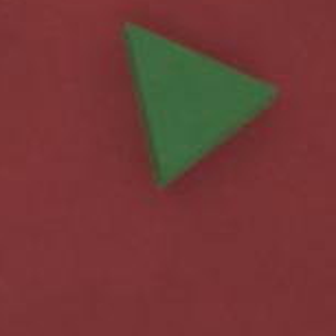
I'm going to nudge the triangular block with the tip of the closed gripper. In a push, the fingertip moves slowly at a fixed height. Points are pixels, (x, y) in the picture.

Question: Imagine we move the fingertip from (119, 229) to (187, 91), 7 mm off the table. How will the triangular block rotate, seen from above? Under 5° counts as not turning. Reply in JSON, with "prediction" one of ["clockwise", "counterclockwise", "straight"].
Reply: {"prediction": "counterclockwise"}
